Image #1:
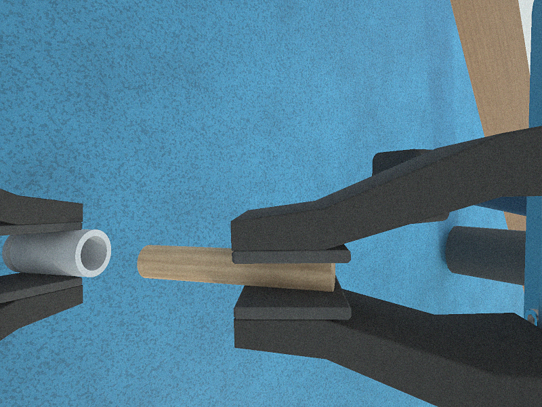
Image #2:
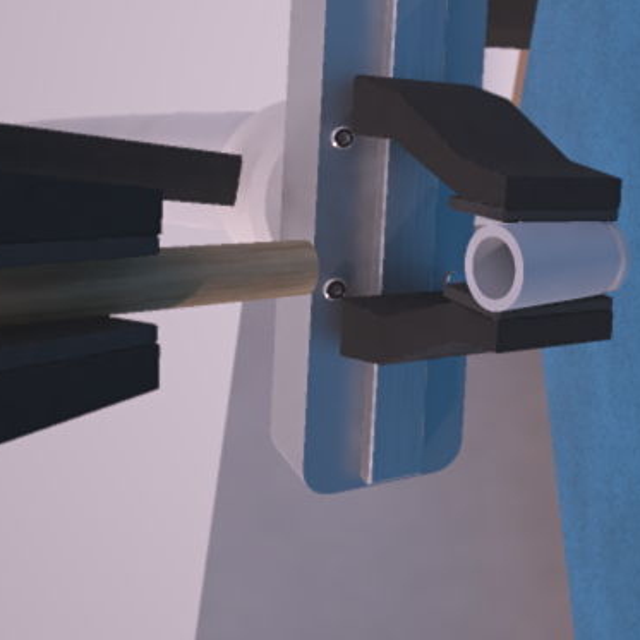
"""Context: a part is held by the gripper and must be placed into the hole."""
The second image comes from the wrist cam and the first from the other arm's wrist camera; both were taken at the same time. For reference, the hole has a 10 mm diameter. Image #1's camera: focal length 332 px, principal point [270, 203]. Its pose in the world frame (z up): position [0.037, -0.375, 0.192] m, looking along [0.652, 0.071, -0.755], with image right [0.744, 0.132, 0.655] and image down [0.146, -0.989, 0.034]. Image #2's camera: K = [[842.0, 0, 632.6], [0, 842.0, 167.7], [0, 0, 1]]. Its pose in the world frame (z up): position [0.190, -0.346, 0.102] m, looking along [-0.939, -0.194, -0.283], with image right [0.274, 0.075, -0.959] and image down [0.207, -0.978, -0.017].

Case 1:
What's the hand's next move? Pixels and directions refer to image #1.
Tilt the part's back end 3° to the far side, pivoting on its tip. Shift the part 1.5 mm toward the top of the picture and 11.0 mm to the far side. Then guide it straight in.
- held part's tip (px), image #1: [148, 261]
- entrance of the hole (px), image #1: [94, 253]
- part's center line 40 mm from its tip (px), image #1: [314, 270]
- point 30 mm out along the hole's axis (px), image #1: [188, 257]
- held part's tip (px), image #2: [305, 267]
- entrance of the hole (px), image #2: [493, 267]
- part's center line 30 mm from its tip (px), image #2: [55, 286]
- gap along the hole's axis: 25.4 mm
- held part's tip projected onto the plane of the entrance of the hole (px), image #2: [448, 254]
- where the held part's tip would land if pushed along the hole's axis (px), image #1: [61, 257]

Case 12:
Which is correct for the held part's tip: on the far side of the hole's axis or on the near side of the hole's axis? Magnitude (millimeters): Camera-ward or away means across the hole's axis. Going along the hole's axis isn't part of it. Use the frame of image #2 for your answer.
far side, 10.7 mm

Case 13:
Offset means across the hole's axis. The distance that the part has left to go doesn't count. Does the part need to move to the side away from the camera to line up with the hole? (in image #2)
No
